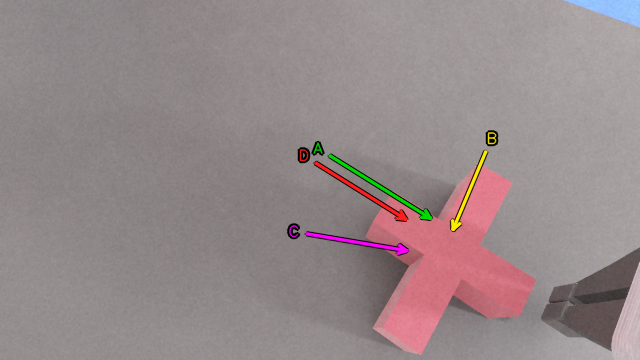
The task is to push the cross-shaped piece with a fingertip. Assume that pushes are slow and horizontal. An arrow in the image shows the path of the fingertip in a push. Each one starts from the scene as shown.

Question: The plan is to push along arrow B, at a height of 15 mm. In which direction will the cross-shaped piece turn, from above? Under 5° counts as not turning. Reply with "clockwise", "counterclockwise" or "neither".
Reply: neither

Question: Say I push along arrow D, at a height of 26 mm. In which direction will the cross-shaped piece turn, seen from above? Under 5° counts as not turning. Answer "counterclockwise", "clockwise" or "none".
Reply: none
